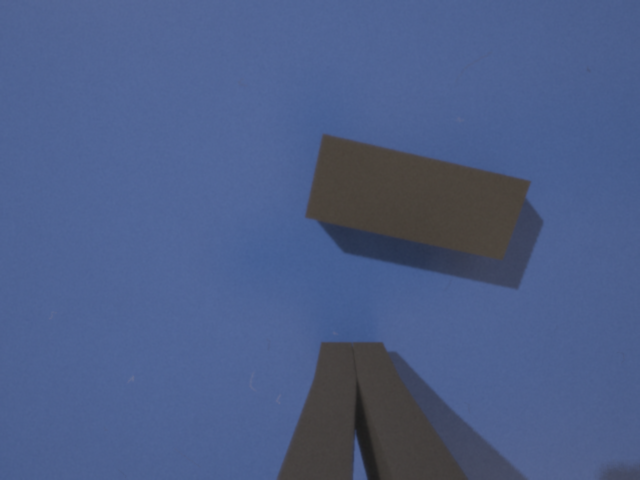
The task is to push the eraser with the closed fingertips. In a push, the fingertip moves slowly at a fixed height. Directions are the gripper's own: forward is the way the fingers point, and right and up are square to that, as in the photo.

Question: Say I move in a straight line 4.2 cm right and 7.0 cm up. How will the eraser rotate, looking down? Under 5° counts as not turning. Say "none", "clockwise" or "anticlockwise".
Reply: anticlockwise
